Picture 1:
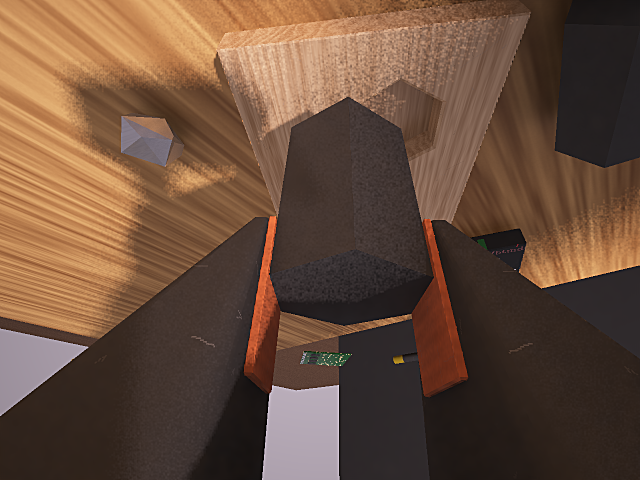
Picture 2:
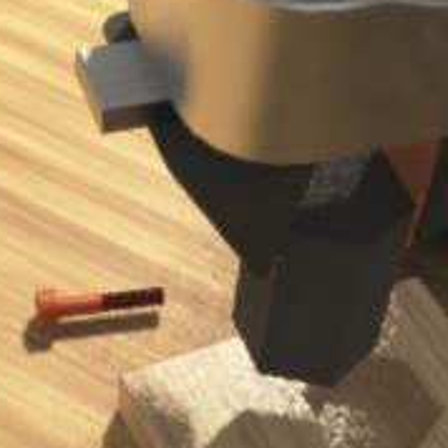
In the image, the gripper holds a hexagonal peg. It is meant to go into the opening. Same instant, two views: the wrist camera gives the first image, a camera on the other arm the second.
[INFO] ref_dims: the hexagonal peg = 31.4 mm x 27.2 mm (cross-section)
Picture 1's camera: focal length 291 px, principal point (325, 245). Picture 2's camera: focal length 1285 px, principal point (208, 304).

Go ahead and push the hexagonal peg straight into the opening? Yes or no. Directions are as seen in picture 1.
No. Roll the hexagonal peg 6 degrees counterclockwise, as seen from its back end. Move the hexagonal peg 16 mm right and 11 mm away from the camera. Then push it straight in.
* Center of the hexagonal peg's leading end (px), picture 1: (344, 154)
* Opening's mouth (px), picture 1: (395, 130)
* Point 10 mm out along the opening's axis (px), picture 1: (399, 149)
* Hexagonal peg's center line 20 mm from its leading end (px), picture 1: (345, 209)
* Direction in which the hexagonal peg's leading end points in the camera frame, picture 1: [0.02, -0.82, 0.58]
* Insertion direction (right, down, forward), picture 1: [0.02, -0.82, 0.58]
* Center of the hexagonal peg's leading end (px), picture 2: (303, 331)
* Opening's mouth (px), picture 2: (374, 401)
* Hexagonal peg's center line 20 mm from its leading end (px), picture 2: (317, 268)
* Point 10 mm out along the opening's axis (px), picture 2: (382, 374)
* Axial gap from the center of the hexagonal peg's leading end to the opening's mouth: 22 mm
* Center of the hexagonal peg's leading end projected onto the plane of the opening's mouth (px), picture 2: (290, 394)
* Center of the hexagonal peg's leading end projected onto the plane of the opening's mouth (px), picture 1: (343, 109)
